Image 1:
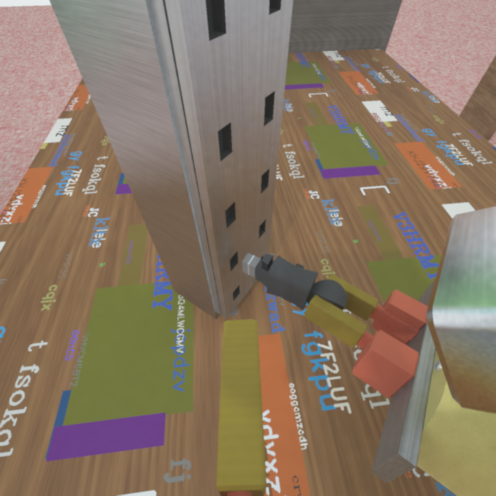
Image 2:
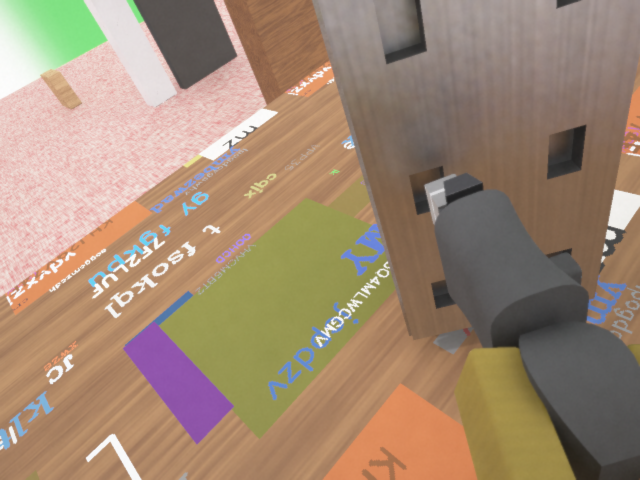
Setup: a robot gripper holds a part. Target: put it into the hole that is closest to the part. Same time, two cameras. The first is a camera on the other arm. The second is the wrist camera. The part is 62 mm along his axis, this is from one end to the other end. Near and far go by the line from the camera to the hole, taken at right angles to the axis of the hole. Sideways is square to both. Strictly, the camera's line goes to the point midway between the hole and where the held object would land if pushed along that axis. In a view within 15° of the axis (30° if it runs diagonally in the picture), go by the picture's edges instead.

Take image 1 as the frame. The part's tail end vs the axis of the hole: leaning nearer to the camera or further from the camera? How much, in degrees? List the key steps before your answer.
If it were straight, the part would be seen about 71° from end-on
It's seen about 73° from end-on
Its tail end leans 73 - 71 = 2° further from the camera, so its tip points nearer to the camera
Answer: 2° further
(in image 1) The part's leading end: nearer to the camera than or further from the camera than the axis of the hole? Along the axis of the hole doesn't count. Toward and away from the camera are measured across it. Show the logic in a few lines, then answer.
Image 1: tip at [245, 262], hole at [234, 261]
Image 2: tip at [442, 198], hole at [429, 191]
Let g be the gap along the axis, d the offset away from image 1's camera, and s the offset downward in image 1
s ≈ -2.9 mm
In image 1 it looks 6.1 mm out along the axis: 0.93 g + 0.37 d = 6.1
In image 2 it looks 2.6 mm out along the axis: 0.64 g + 0.73 d + 0.25 s = 2.6
Solving: g = 7.3 mm, d = -1.8 mm
Answer: Nearer
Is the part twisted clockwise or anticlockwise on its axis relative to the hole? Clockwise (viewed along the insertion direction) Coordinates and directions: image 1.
Anticlockwise
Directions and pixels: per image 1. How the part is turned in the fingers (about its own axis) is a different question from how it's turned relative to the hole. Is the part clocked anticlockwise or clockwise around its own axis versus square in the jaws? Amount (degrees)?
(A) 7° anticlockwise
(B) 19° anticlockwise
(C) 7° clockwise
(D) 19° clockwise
B
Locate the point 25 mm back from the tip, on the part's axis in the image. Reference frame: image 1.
[282, 279]
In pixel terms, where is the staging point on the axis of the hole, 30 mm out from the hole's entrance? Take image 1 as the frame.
[275, 285]
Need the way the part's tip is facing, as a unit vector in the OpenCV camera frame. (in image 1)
[-0.87, -0.38, 0.30]
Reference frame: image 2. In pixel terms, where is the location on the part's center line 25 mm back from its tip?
[491, 273]
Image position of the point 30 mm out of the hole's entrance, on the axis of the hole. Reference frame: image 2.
[467, 280]
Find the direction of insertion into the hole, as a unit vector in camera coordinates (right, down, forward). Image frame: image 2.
[-0.07, -0.67, 0.74]
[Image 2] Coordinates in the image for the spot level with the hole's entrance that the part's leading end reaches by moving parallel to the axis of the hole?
[434, 180]
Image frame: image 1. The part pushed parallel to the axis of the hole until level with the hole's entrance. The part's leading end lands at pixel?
[235, 256]
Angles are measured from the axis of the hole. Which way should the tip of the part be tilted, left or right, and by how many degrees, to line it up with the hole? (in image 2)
Right, 5 degrees
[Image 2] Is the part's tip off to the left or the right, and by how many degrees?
The left, 5°
